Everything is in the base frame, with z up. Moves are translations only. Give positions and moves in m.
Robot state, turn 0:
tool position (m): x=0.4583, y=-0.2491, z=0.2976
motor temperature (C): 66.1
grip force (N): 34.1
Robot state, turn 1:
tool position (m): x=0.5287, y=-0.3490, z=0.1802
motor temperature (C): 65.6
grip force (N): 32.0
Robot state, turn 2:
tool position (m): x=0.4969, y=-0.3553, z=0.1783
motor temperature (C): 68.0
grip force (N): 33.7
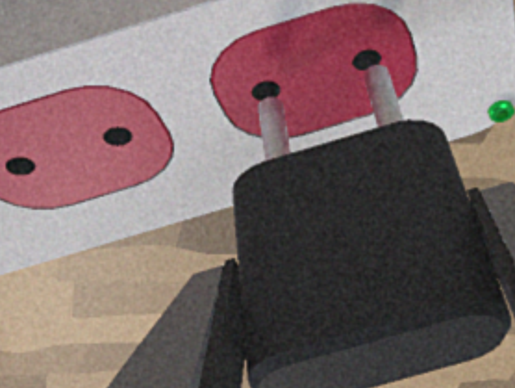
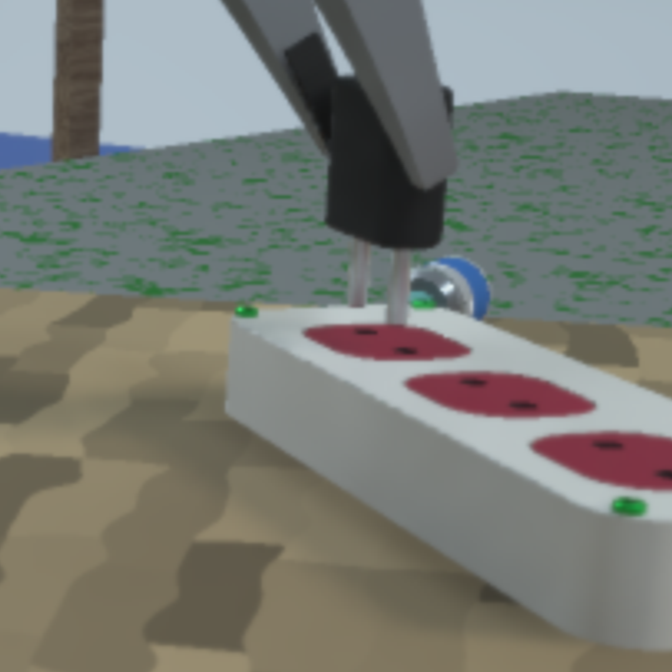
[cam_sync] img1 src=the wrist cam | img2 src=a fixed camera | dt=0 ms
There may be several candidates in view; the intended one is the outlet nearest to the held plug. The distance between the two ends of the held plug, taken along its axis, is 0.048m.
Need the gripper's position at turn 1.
x=0.5287, y=-0.3490, z=0.1802

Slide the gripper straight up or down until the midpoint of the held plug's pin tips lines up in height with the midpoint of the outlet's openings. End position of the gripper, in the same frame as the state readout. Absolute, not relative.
x=0.4969, y=-0.3553, z=0.1730

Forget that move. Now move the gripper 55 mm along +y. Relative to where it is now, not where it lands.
x=0.0000, y=0.0550, z=0.0000

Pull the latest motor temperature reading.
68.0 C
